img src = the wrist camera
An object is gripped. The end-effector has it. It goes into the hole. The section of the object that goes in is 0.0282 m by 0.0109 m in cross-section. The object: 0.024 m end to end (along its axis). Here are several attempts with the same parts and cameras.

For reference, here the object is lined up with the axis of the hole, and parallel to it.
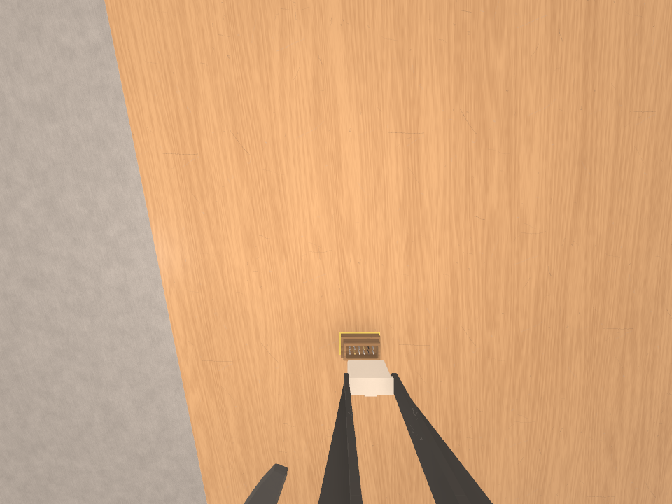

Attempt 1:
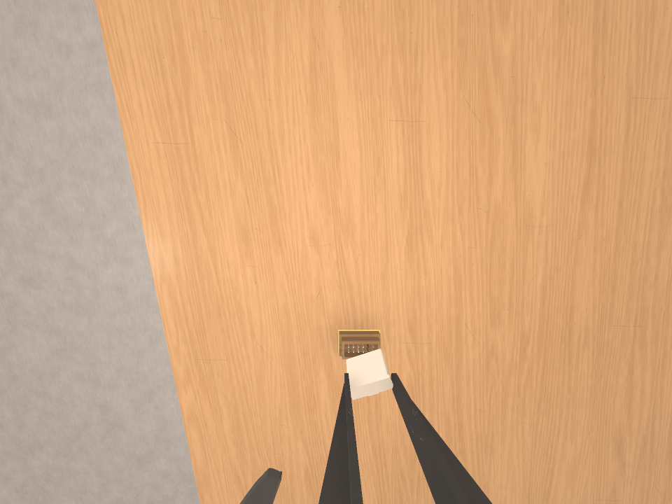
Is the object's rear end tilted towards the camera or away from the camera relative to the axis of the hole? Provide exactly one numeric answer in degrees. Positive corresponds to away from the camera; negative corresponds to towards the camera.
24
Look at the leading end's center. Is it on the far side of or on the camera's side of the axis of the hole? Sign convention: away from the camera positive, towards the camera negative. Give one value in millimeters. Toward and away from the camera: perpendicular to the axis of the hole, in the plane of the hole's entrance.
-1.6
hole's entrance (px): (361, 350)
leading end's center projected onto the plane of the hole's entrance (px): (362, 348)
